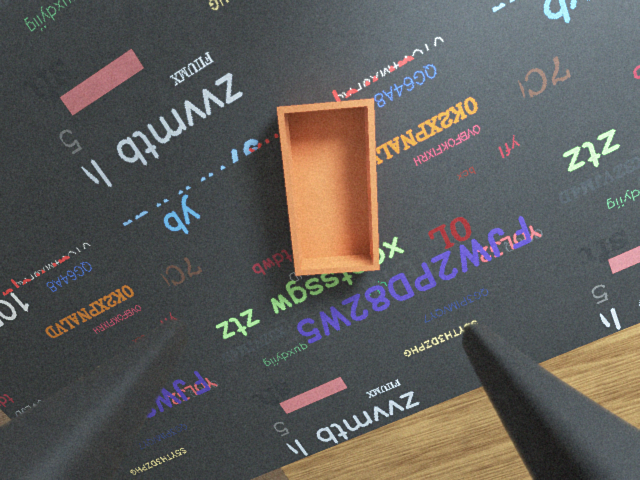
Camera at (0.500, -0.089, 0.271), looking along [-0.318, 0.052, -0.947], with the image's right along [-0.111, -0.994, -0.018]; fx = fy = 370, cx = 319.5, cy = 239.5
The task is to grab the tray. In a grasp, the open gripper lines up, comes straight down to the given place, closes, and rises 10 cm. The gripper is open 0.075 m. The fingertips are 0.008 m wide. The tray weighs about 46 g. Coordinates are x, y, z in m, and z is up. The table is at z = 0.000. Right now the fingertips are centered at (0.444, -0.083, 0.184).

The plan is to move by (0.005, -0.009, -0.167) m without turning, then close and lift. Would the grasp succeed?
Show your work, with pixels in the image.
Open fingertips: (284, 190) and (392, 191)
Their height above the table: 0.017 m
Way in: clear.
The fingers overlap it by 0.009 m from their tips.
Width at the pads: 0.061 m
Once gripped, the pads press on it about 5° from head-on.
Weight: about 46 g
Center of mass: (331, 189), 0.003 m horizontally from the middle of where it's gripped
The pads can hold that.
Answer: Yes
